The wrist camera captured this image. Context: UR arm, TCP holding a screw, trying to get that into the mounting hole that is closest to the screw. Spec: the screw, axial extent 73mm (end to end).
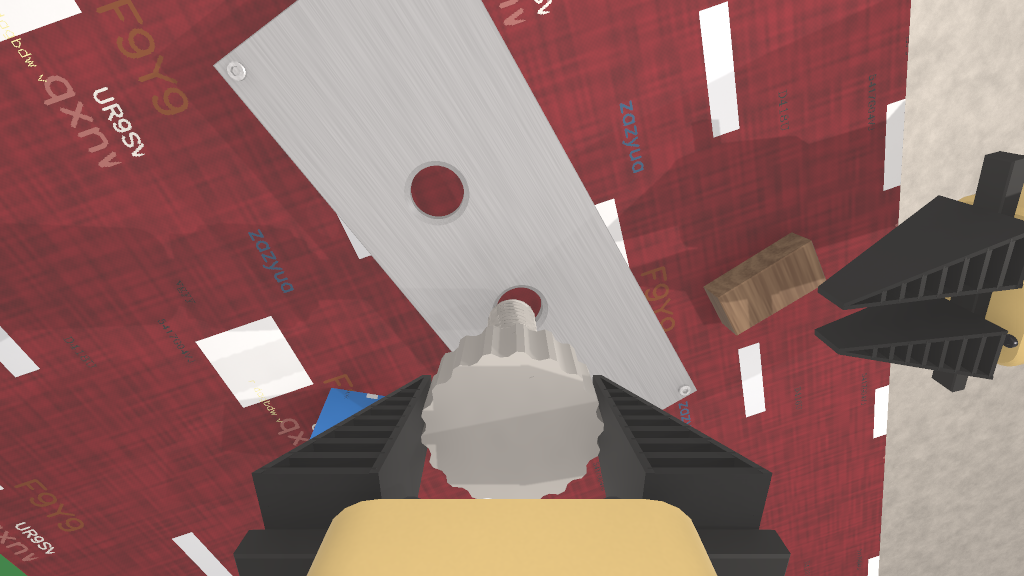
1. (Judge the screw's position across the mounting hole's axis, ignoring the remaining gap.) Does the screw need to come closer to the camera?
No.
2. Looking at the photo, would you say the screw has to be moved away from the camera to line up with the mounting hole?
Yes
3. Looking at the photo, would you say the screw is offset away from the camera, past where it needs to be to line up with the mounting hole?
No
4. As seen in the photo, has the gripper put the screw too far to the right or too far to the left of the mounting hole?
It has put it too far to the left.
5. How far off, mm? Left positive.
5 mm
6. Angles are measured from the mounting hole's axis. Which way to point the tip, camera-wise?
Toward the camera.
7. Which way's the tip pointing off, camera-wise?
Away from the camera.
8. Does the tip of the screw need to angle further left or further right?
Further left
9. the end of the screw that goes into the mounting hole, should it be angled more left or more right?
left
